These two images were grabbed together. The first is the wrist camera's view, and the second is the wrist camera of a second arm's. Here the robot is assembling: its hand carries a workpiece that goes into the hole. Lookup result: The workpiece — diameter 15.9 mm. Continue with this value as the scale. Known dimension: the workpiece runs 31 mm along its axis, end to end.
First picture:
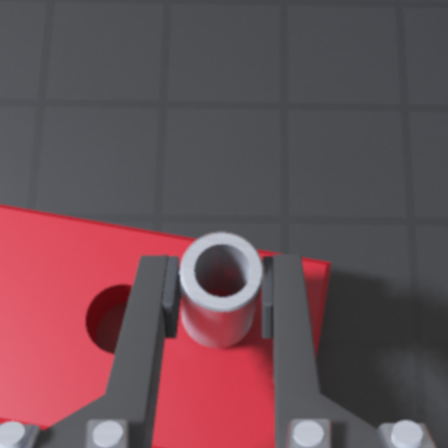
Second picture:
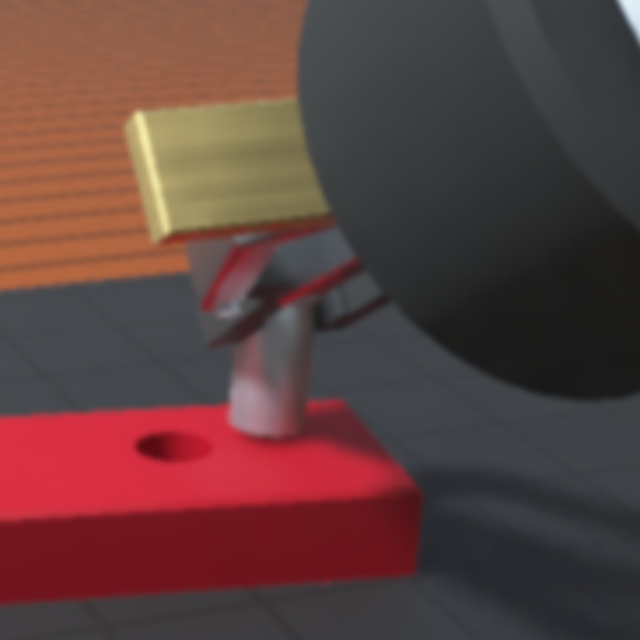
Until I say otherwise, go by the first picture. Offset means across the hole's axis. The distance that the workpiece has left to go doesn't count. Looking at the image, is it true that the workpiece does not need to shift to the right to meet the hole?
Yes
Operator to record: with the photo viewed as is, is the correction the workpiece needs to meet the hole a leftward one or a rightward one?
Leftward
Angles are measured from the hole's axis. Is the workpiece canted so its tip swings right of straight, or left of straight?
Left
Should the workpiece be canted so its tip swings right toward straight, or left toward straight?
Right
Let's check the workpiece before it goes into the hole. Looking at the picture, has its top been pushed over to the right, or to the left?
Right
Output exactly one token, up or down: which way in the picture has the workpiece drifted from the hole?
up
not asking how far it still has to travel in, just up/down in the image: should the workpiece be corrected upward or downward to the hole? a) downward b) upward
a
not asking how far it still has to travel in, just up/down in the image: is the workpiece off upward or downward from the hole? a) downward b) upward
b
